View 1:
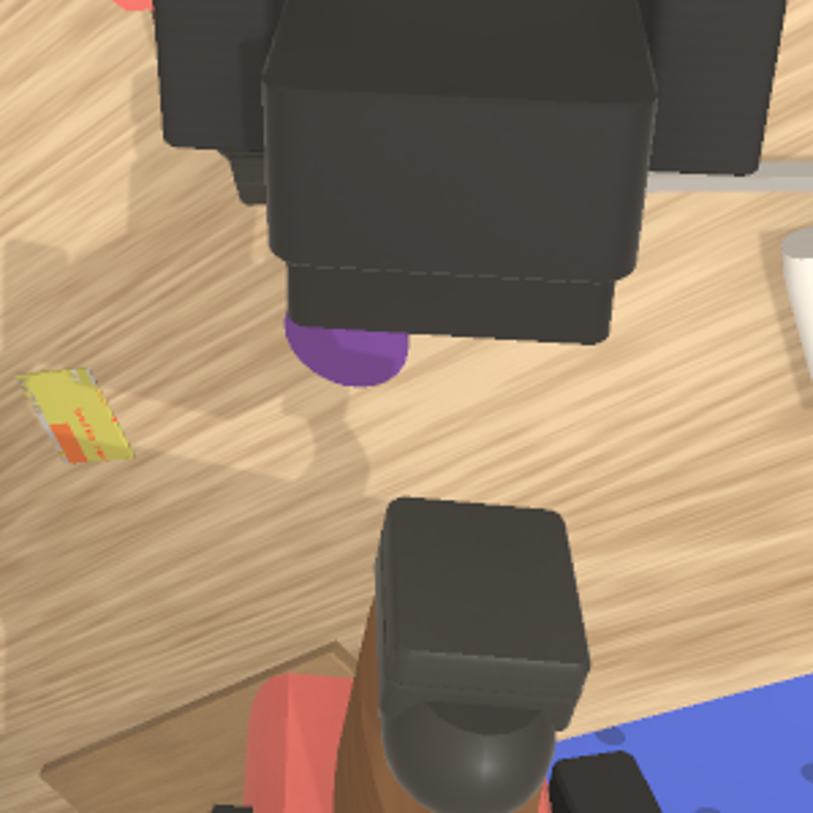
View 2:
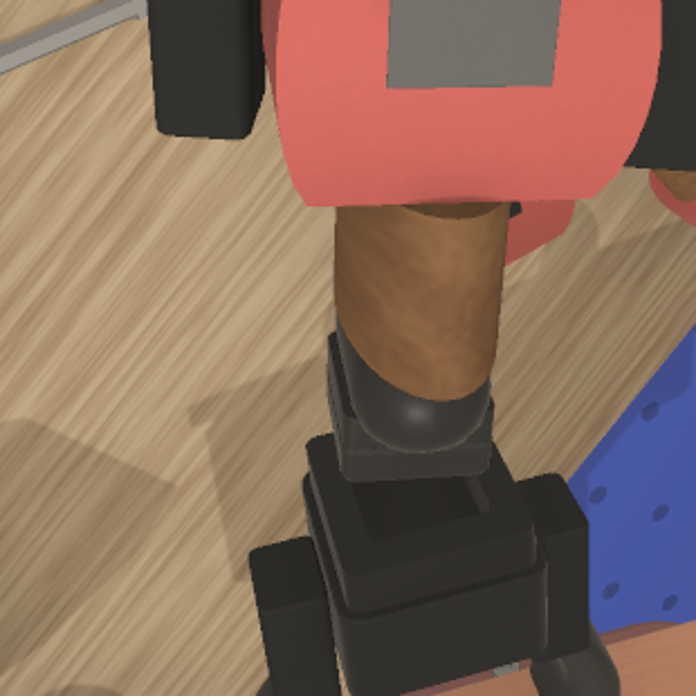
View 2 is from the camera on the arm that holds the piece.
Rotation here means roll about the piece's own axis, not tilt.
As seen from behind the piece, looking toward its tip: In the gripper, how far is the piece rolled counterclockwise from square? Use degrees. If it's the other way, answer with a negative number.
13
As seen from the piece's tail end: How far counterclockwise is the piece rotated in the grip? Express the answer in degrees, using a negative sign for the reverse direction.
13
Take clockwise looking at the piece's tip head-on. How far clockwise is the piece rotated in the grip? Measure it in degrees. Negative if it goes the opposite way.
13
